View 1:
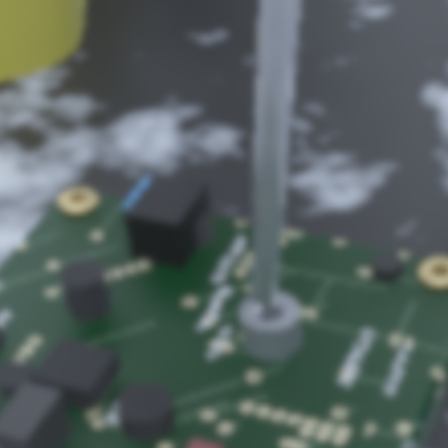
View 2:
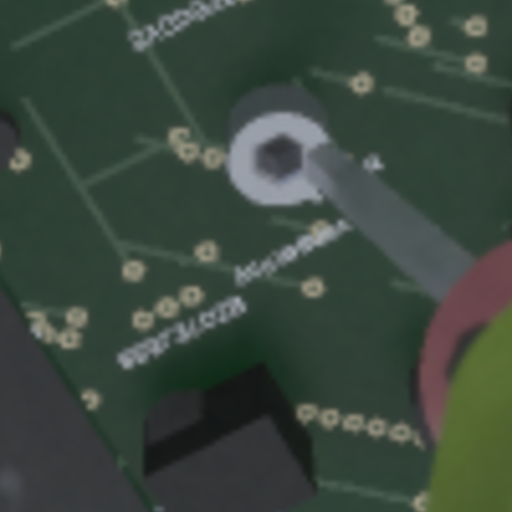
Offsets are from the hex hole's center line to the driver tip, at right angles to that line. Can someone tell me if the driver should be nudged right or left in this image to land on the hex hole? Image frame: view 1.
It should be nudged right.

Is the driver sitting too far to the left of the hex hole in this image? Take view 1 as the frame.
Yes

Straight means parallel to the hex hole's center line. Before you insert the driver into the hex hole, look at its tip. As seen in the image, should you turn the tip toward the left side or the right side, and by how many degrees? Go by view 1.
The right side, 4 degrees

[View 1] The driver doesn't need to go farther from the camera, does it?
Yes, it does.

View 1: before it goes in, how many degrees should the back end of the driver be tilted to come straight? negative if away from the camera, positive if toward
-18°

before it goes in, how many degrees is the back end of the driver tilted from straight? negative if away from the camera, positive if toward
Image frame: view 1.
+18°

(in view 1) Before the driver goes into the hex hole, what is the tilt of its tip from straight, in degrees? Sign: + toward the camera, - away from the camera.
-18°
